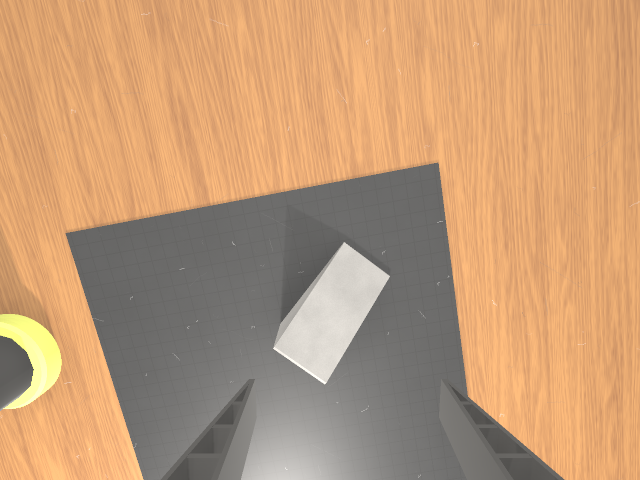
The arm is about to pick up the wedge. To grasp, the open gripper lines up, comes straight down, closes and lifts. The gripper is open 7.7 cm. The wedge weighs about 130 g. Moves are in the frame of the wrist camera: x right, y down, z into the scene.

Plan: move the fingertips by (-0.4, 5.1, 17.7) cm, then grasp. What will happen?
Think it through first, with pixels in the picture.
Open fingertips: (287, 366) and (370, 365)
Their height above the table: 1.9 cm
Way in: clear.
The fingers overlap it by 3.1 cm from their tips.
They meet a corner or a slope.
That's too steep for friction to hold.
Answer: It slips out as the fingers close.
